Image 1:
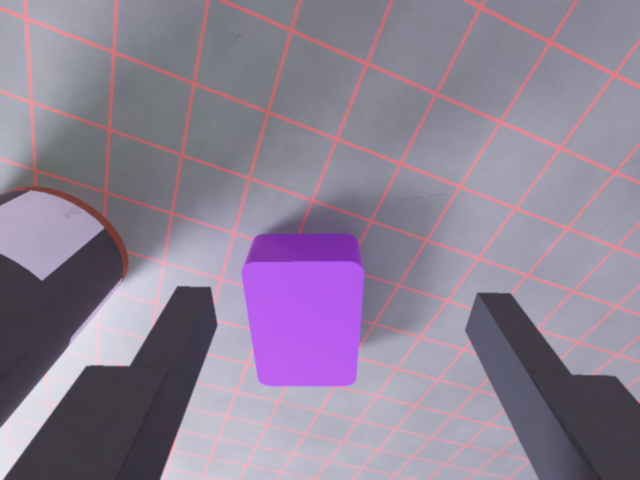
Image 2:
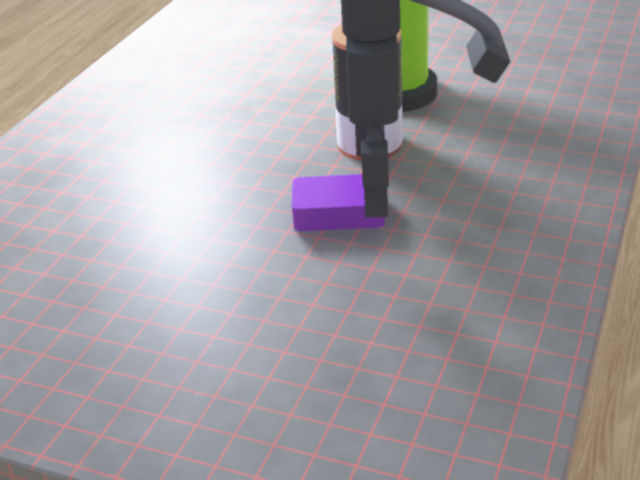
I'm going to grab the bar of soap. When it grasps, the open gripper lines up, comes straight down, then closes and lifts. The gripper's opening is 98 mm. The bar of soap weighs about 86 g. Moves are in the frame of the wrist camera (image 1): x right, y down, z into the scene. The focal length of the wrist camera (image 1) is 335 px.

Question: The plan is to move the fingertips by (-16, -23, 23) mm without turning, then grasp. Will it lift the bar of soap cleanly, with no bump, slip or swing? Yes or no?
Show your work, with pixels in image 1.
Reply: Open fingertips: (196, 244) and (411, 249)
Their height above the table: 13 mm
Way in: clear.
The fingers overlap it by 11 mm from their tips.
Width at the pads: 53 mm
Once gripped, the pads press on it head-on.
Weight: about 86 g
Center of mass: (306, 314), 39 mm horizontally from the middle of where it's gripped
The pads can hold that.
Answer: Yes

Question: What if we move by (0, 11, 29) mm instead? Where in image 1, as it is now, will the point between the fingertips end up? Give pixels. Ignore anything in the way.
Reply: (338, 318)

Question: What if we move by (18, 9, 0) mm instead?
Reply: (389, 331)
